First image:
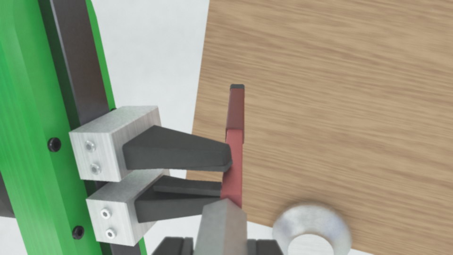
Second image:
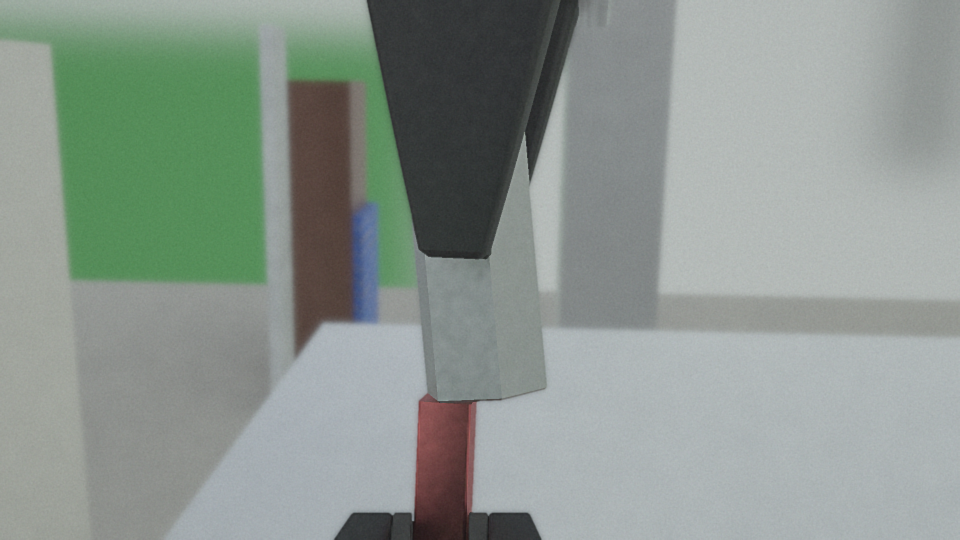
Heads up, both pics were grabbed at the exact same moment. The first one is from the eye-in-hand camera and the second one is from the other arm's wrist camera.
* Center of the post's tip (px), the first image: (231, 204)
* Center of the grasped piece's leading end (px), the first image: (223, 220)
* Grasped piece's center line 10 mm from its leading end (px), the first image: (221, 237)
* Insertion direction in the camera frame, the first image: [0.04, -0.36, 0.93]
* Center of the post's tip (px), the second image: (448, 398)
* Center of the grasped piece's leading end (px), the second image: (486, 392)
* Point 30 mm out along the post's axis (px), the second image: (459, 148)
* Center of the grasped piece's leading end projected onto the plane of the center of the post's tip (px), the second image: (485, 404)
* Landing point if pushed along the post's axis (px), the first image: (223, 217)
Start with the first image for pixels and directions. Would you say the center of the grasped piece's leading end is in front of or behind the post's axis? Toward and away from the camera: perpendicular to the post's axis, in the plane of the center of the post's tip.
Behind
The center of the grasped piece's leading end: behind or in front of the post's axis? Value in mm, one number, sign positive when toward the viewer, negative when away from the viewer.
-4.9
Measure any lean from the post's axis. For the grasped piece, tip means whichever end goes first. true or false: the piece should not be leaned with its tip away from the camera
true
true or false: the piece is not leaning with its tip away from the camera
false
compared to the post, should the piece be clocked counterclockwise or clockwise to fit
clockwise
